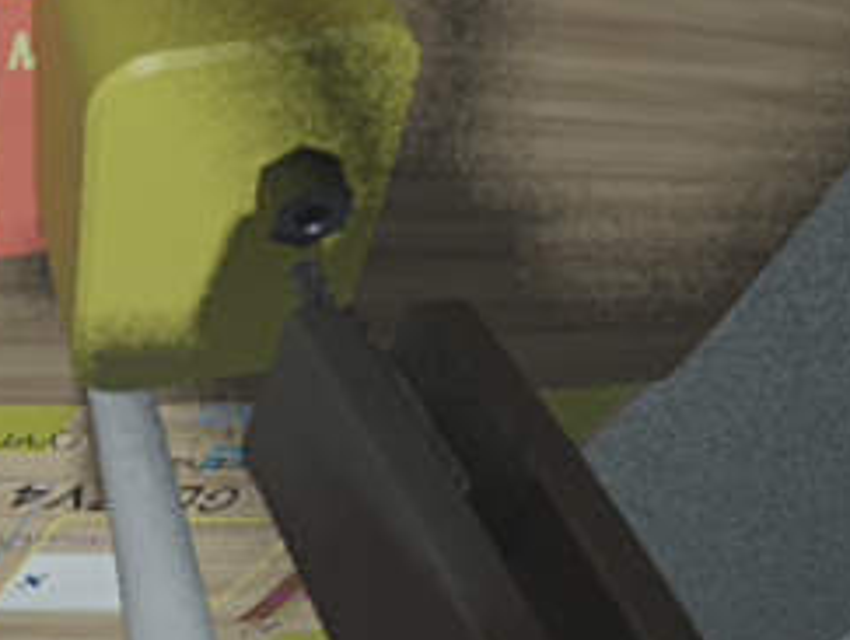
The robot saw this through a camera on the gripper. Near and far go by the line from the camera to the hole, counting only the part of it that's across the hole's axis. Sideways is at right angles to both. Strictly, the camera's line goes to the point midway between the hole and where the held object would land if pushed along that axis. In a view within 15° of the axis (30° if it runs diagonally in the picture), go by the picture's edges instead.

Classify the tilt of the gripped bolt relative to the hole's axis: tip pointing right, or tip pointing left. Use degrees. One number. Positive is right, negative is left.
-2

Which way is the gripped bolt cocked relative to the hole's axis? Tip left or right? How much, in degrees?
2 degrees left

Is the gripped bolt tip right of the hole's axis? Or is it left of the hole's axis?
Left

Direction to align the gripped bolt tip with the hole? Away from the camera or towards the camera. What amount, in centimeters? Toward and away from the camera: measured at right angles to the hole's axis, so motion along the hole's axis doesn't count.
0.48 cm towards

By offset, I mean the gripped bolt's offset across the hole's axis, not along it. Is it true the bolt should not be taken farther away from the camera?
Yes

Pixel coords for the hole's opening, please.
[311, 218]

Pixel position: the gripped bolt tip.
[303, 267]

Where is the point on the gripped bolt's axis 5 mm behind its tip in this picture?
[316, 300]

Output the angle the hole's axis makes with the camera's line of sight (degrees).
55

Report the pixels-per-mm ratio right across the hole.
8.3

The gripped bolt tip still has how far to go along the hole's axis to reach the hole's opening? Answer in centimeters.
0.28 cm

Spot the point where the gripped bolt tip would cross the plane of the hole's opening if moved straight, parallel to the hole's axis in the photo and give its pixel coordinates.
[297, 249]
